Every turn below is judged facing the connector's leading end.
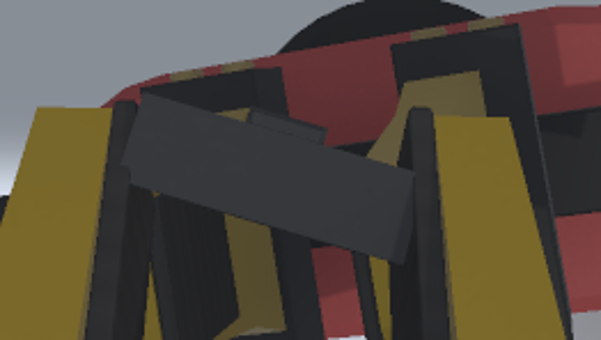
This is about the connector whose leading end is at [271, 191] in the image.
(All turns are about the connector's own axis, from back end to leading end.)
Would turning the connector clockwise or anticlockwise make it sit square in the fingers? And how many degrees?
15° clockwise
